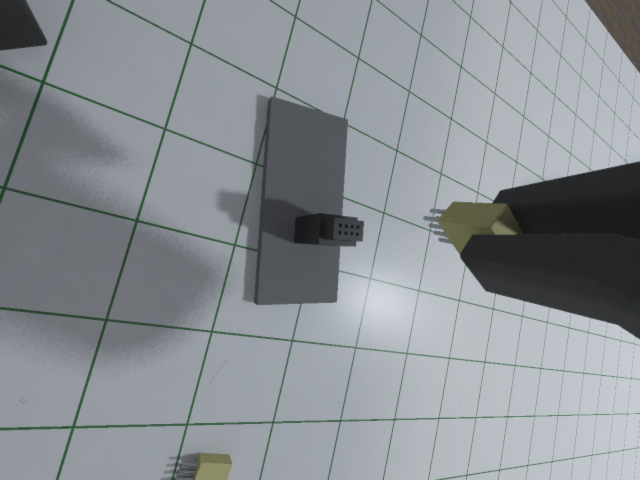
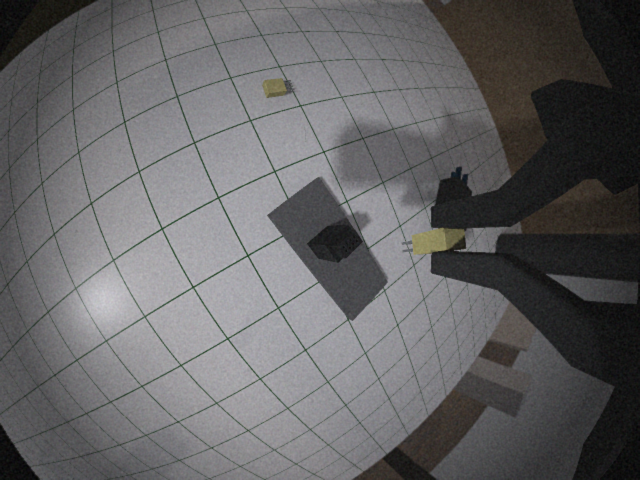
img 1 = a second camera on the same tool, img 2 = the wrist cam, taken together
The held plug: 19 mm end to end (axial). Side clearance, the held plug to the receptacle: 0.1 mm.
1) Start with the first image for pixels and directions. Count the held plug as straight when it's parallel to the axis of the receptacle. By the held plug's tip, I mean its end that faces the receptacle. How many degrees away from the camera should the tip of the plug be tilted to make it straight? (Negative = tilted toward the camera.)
-4.8°
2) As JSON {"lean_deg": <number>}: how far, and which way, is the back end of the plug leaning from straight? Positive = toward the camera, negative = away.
{"lean_deg": 4.8}
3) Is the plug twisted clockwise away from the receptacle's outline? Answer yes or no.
Yes
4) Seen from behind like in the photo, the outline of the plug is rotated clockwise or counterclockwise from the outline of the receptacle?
clockwise
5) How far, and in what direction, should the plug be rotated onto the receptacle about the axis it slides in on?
39.0 degrees counterclockwise
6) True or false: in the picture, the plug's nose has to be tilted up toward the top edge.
False
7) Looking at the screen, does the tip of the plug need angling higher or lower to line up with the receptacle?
Lower
